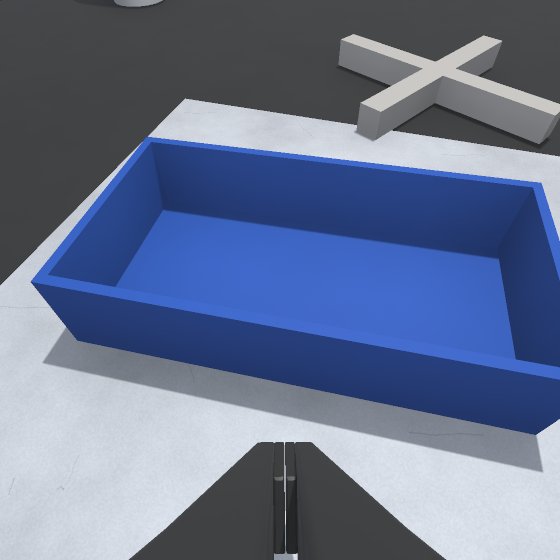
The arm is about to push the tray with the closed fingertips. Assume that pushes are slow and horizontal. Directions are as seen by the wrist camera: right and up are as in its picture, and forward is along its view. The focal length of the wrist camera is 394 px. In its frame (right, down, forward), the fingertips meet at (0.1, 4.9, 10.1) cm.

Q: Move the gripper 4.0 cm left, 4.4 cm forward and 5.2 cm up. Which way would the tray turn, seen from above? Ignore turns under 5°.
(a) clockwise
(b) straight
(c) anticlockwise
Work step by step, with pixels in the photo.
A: The push goes from (284, 472) to (173, 272).
In the photo, it goes mostly up.
The center of mass is at (309, 271). Projected to the push's height, it's at (311, 239).
The push's line passes left of the center of mass.
Pushing up, left of the center of mass, turns it clockwise.
Answer: a

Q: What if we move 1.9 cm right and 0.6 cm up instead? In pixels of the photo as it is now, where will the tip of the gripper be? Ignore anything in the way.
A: (357, 449)

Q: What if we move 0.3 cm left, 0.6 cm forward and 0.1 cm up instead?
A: (273, 457)

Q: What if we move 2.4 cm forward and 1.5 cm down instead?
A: (283, 481)
